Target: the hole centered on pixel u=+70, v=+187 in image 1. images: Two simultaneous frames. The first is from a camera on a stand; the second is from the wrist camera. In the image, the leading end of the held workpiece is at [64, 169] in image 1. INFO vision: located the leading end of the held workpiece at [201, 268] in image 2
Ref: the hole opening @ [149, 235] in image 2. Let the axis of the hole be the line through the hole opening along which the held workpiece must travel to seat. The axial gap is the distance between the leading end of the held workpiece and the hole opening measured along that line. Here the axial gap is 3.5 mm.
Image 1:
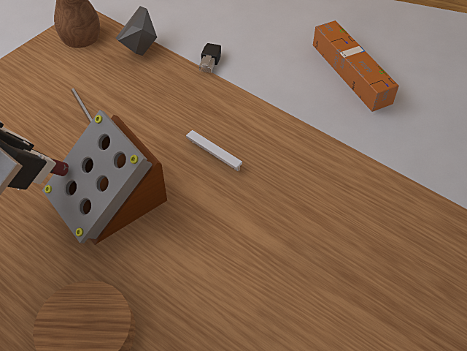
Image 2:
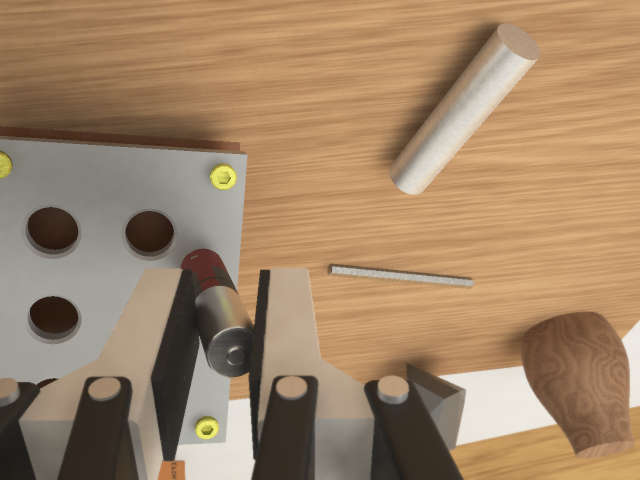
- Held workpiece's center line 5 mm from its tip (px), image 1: [59, 168]
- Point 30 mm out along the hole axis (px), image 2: [151, 280]
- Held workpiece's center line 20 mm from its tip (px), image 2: [214, 301]
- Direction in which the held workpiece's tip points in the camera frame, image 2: [-0.29, -0.32, 0.90]
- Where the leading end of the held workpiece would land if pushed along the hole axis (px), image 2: [200, 263]
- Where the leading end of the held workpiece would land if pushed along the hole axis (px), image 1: [67, 170]
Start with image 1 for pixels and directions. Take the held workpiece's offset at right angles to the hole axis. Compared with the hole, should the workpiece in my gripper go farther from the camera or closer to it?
It should go closer to the camera.
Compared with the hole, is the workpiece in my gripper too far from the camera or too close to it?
It's too far from the camera.
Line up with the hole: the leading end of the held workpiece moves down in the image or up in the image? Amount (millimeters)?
12.3 mm down
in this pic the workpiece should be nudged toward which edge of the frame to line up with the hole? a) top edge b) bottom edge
b
